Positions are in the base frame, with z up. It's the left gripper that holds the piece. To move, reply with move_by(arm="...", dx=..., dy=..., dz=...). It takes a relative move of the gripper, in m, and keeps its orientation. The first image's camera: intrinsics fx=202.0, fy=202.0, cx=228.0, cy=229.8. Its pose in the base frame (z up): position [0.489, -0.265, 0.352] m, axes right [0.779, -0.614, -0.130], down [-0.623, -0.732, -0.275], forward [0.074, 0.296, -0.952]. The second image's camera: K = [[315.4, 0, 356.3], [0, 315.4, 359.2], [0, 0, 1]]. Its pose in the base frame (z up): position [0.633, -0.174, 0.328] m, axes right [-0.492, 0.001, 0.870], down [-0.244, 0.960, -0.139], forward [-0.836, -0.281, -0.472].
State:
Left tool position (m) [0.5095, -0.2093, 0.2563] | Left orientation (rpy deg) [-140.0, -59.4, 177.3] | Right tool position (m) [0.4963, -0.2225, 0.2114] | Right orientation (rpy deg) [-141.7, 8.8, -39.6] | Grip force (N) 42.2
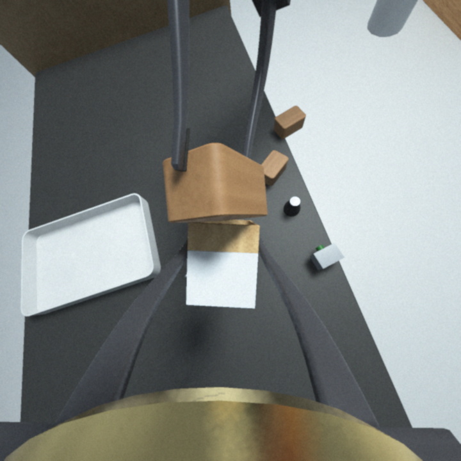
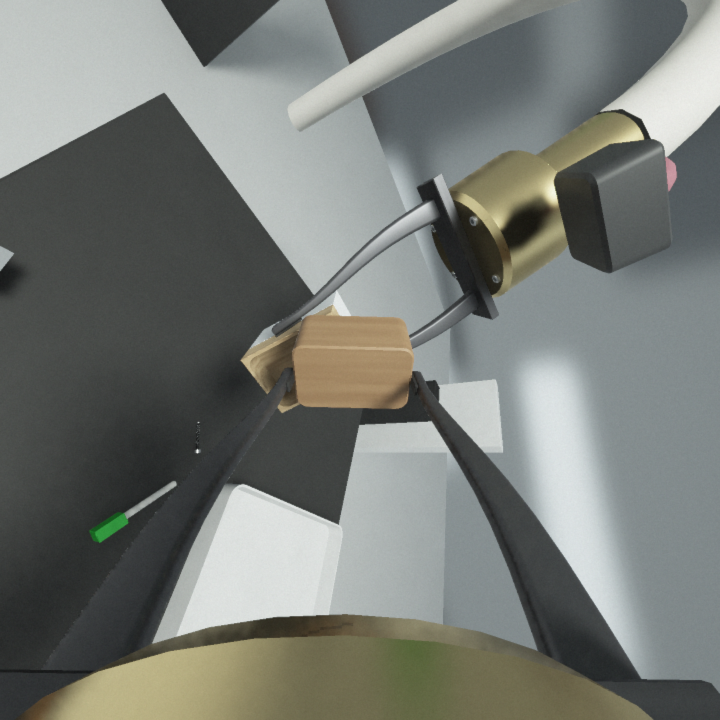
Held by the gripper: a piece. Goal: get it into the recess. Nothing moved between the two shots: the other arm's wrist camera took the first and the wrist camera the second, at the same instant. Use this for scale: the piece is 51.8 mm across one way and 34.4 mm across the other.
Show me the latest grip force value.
42.2 N
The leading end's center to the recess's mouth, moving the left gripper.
move_by(arm="left", dx=0.0033, dy=0.0086, dz=-0.0290)
